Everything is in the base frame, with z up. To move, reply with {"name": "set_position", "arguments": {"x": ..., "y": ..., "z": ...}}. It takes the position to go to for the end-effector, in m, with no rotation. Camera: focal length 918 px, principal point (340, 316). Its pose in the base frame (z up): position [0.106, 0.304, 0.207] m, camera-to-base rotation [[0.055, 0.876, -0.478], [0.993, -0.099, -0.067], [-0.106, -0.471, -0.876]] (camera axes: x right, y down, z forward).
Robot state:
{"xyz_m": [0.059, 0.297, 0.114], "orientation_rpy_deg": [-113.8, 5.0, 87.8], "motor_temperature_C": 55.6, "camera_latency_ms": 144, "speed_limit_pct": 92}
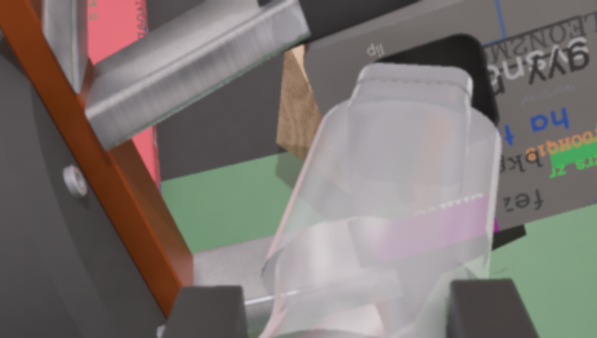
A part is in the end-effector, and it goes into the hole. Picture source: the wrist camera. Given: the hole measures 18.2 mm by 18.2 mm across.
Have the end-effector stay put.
{"name": "set_position", "arguments": {"x": 0.059, "y": 0.297, "z": 0.114}}

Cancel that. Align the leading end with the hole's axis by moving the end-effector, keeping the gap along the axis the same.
{"name": "set_position", "arguments": {"x": 0.060, "y": 0.301, "z": 0.113}}
